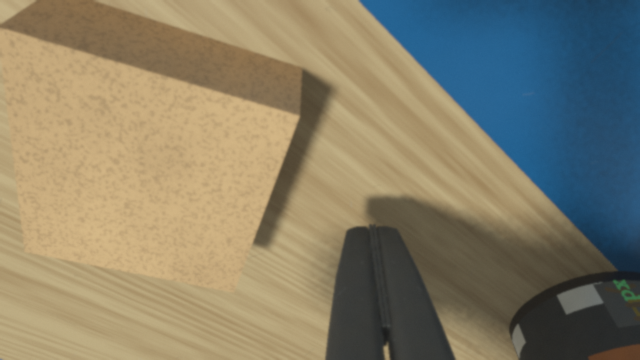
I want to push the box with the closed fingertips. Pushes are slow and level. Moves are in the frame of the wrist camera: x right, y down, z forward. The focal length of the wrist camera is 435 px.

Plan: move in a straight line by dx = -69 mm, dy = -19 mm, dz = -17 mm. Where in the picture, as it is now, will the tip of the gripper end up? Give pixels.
(141, 176)

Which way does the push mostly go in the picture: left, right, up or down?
left

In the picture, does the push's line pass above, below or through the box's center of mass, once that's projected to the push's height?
Through it

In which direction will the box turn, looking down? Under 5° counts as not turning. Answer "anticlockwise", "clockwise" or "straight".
straight
